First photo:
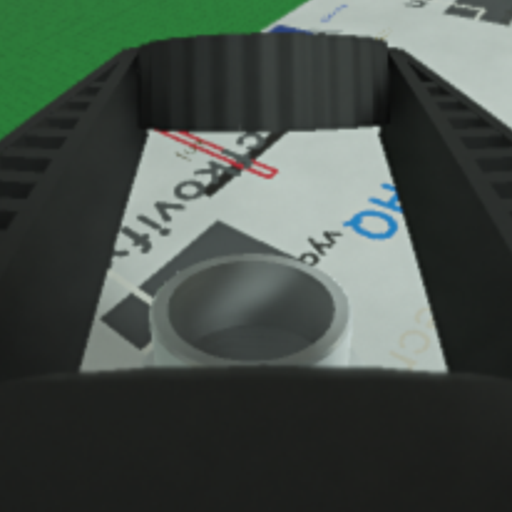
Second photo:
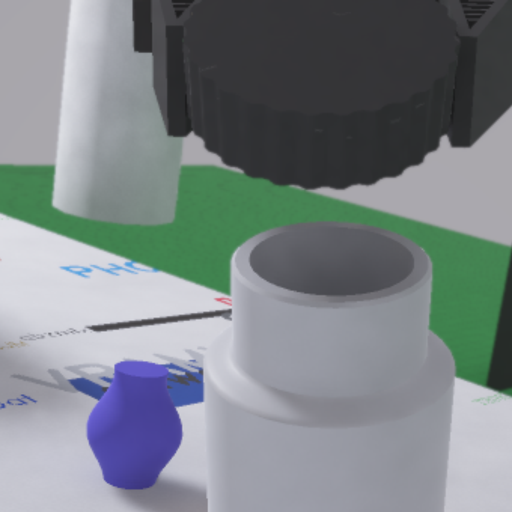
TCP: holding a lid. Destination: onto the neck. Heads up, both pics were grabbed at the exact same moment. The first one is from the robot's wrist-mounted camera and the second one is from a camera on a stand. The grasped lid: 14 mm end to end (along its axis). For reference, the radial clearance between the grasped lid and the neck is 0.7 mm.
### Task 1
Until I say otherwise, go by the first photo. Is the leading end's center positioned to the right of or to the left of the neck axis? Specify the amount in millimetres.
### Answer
2.4 mm right
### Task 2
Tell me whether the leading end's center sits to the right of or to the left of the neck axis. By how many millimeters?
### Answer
2.4 mm right
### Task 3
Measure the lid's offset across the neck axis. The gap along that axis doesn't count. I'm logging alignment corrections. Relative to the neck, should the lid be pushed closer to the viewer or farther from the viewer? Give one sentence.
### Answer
It should be pushed closer to the viewer.
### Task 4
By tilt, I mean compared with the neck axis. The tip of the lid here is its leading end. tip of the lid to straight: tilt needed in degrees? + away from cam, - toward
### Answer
+18.1°
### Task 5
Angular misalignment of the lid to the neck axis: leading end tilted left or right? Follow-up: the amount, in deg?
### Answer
0.9° right
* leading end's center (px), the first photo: (264, 126)
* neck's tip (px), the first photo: (251, 305)
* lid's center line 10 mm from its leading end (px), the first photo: (263, 69)
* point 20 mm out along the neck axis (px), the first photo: (250, 213)
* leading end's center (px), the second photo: (319, 105)
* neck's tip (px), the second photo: (331, 259)
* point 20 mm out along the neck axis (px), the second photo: (334, 156)
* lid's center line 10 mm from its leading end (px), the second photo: (321, 54)
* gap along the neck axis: 32.3 mm
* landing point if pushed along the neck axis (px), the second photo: (316, 280)
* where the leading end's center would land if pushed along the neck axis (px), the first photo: (263, 276)
